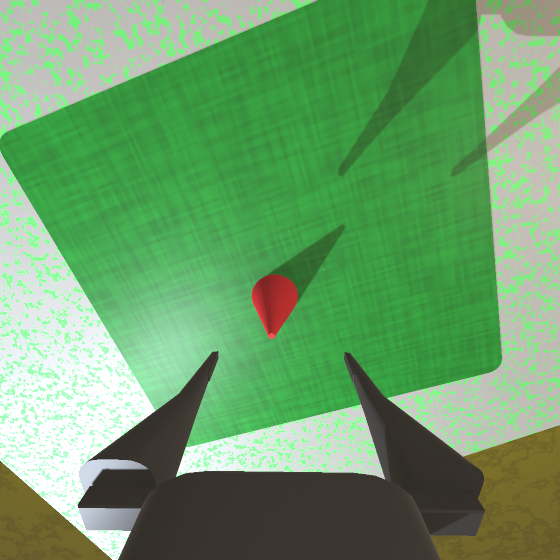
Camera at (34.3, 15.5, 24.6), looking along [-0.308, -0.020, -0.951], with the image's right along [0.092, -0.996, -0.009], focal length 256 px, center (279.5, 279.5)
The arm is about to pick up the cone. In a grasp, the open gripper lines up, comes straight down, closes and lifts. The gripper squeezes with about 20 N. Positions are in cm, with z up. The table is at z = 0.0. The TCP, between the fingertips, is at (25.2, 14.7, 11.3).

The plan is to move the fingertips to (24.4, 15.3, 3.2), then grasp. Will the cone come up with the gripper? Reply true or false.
true

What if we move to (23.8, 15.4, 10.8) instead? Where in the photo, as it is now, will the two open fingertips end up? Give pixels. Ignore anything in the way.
(207, 367) and (327, 369)

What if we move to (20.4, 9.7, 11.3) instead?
(292, 422) and (406, 423)
